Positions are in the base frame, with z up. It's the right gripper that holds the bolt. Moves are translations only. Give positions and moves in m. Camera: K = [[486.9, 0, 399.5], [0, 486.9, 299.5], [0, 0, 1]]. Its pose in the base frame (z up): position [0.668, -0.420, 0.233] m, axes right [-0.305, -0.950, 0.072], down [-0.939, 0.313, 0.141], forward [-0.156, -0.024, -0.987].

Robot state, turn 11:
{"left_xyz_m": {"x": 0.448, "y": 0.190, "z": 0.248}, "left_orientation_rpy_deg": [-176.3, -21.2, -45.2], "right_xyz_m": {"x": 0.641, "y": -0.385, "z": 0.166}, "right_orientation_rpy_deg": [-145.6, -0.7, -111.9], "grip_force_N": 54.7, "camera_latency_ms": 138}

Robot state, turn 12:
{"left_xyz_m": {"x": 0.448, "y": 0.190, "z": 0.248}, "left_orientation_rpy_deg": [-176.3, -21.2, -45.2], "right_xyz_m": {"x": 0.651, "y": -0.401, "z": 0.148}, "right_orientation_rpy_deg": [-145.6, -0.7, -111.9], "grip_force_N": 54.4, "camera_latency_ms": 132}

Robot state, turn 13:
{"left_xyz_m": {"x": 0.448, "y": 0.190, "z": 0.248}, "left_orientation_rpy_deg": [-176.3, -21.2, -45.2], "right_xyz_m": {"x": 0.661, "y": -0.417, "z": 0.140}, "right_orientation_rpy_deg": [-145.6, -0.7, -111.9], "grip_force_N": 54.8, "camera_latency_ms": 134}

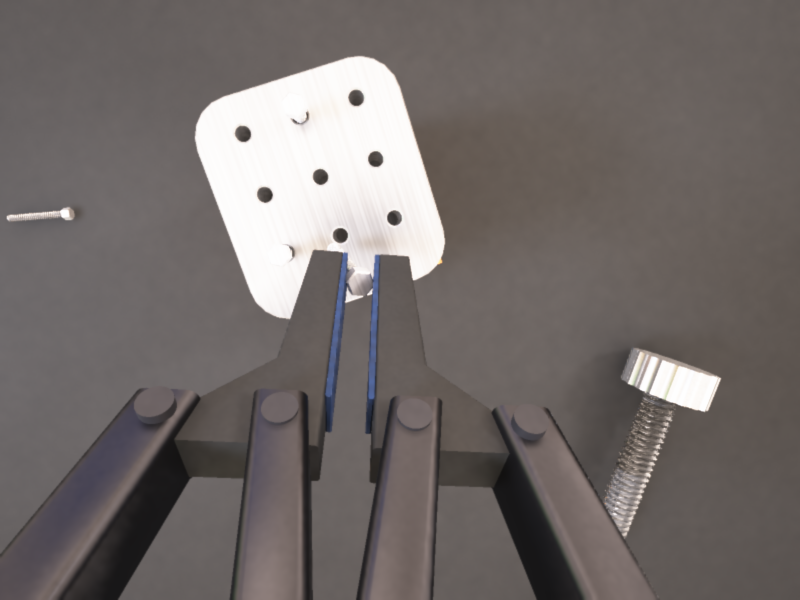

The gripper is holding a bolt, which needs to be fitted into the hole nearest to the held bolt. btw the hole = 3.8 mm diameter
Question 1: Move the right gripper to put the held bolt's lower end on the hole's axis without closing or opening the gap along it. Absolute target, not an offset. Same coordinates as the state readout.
{"x": 0.663, "y": -0.419, "z": 0.140}
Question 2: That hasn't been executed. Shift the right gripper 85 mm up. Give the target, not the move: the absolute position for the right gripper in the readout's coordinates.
{"x": 0.661, "y": -0.417, "z": 0.225}
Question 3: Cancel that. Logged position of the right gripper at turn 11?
{"x": 0.641, "y": -0.385, "z": 0.166}
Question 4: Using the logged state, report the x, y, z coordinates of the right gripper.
{"x": 0.661, "y": -0.417, "z": 0.140}
